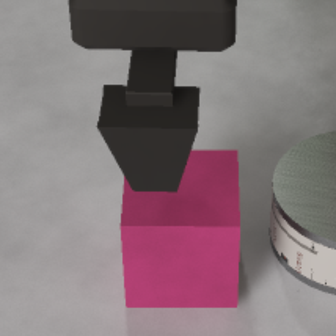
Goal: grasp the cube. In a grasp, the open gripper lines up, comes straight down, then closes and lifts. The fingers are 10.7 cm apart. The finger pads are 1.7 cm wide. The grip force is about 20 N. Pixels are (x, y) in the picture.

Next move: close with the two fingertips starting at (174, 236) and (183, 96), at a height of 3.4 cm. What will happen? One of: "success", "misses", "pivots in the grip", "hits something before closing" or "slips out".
hits something before closing
